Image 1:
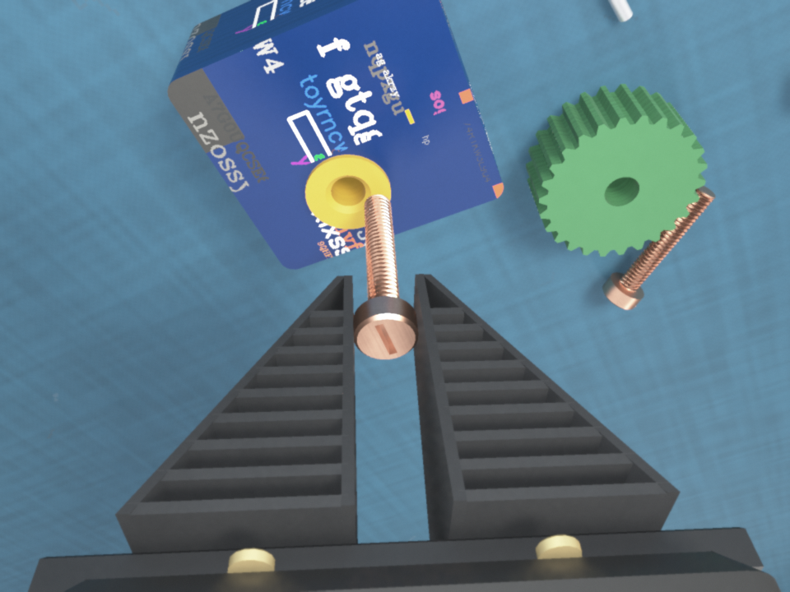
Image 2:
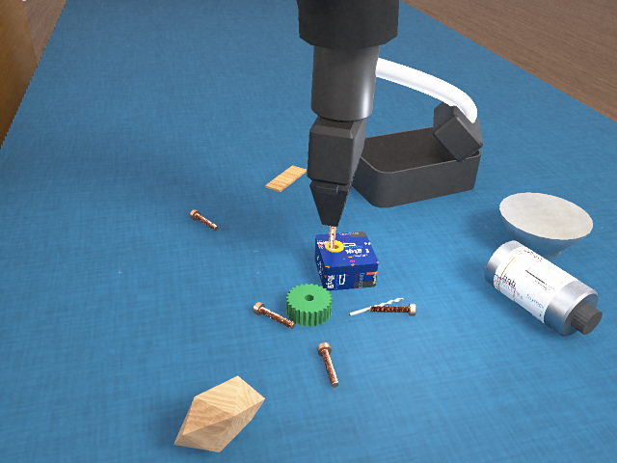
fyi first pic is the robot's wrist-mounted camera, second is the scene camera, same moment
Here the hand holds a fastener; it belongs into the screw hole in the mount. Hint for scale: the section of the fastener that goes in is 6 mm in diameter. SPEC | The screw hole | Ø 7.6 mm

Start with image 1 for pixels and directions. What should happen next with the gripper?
Move the fastener 6.3 mm left and 1.8 mm towards the camera. Then slide it straight in.
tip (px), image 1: (377, 204)
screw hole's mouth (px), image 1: (348, 194)
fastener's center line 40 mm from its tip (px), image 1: (386, 335)
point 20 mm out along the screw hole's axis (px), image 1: (349, 252)
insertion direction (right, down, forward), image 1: [-0.06, -0.67, 0.74]
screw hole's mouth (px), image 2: (334, 245)
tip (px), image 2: (331, 247)
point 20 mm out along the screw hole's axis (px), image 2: (335, 228)
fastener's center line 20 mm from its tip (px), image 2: (332, 230)
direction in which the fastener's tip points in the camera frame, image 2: [-0.03, 0.83, 0.55]
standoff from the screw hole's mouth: 1.5 mm
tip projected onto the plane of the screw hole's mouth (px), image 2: (331, 249)
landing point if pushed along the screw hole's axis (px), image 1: (377, 200)
